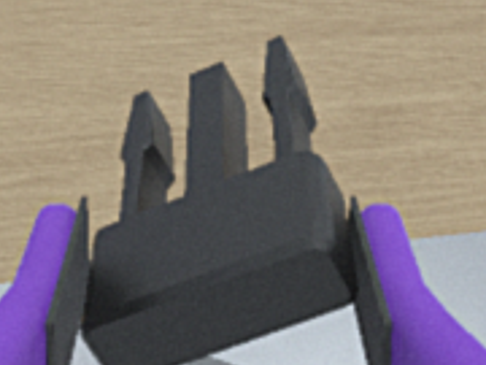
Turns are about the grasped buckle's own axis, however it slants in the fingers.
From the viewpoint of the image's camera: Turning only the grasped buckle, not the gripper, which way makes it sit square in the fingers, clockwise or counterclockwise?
clockwise
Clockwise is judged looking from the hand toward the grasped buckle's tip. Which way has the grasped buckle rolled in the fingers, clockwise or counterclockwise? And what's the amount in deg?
counterclockwise, 26 deg
